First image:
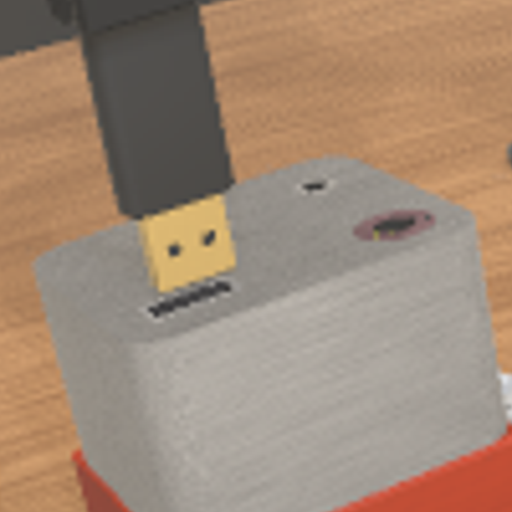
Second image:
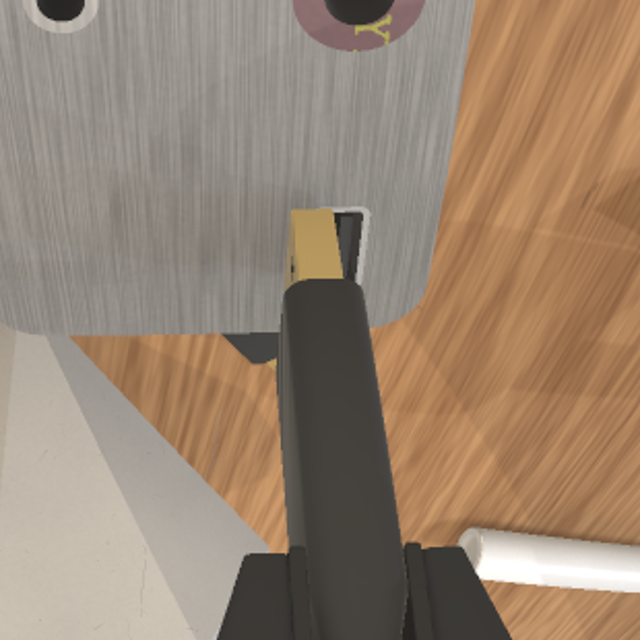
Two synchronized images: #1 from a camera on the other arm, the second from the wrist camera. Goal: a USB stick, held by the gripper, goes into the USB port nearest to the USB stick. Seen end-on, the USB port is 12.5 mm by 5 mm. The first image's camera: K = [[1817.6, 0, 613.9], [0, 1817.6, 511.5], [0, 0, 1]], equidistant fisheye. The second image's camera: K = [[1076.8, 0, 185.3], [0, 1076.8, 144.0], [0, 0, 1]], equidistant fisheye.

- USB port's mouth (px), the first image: [190, 298]
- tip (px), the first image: [194, 276]
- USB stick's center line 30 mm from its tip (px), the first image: [151, 78]
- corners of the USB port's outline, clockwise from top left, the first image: [144, 308], [223, 279], [236, 288], [156, 318]
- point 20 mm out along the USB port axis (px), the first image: [160, 166]
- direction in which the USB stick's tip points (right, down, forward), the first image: [0.11, 0.86, 0.50]
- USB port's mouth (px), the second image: [336, 252]
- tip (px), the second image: [307, 247]
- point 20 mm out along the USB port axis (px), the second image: [357, 395]
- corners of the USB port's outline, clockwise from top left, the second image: [317, 212], [363, 211], [354, 290], [311, 291]
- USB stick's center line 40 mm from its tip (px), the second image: [344, 578]
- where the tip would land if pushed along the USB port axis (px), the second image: [306, 238]
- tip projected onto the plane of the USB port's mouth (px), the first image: [196, 286]

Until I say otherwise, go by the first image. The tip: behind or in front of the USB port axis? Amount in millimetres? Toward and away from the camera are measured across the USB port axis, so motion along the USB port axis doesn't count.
behind, 4.1 mm

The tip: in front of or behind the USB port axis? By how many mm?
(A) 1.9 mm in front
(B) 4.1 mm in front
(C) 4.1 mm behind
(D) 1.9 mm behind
C

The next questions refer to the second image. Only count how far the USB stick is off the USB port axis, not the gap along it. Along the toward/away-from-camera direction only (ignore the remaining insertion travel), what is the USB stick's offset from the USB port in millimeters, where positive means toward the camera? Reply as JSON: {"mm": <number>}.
{"mm": 3.0}

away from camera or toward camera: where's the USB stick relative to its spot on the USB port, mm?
toward camera, 3.0 mm
